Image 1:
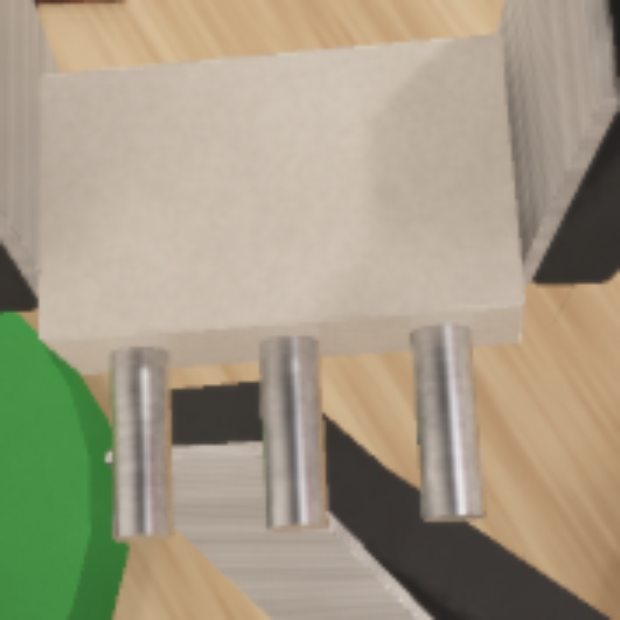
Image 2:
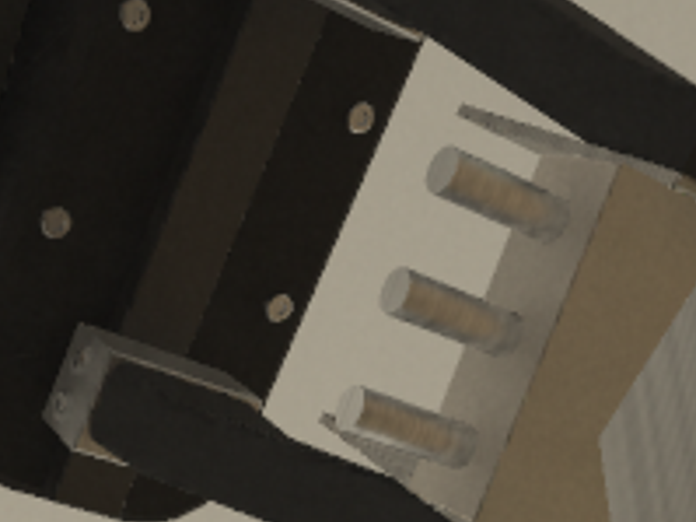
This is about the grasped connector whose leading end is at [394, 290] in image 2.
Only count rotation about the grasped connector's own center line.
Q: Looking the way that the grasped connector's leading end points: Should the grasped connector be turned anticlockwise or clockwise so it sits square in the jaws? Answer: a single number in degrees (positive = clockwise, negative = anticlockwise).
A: -6

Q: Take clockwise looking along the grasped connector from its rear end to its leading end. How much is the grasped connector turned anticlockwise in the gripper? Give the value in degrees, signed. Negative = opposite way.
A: -6
